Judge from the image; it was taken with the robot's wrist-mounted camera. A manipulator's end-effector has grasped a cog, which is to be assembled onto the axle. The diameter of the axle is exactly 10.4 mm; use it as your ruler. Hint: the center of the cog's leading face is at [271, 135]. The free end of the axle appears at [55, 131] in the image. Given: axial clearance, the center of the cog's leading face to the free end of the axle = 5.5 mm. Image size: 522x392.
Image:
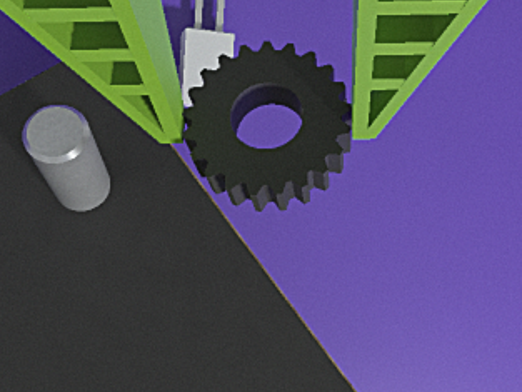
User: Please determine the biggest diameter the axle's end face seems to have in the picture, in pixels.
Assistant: 57 px

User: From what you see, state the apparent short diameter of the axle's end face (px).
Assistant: 49 px

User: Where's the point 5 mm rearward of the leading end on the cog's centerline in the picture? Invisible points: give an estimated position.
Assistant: [268, 122]

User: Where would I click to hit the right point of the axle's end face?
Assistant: [82, 126]

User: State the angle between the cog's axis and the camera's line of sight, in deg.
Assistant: 25°

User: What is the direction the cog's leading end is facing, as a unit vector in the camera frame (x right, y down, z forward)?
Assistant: [0.03, 0.36, 0.93]

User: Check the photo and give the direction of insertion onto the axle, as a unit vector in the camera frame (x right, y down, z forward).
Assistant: [-0.12, 0.35, 0.93]

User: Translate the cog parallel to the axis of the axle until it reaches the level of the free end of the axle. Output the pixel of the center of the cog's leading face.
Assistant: [269, 148]

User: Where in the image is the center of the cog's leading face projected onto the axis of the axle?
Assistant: [47, 117]

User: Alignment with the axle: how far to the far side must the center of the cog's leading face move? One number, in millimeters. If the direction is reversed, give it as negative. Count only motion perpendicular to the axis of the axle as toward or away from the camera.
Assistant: +9.7

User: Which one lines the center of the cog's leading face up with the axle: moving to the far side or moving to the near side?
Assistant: Far side

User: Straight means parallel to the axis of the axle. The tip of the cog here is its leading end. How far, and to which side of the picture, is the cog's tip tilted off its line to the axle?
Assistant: 8° to the right

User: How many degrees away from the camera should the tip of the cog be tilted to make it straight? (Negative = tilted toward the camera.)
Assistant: 2°

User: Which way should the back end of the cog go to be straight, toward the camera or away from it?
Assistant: Toward the camera, by 2°.

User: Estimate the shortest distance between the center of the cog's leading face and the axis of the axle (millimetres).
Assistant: 34.6 mm
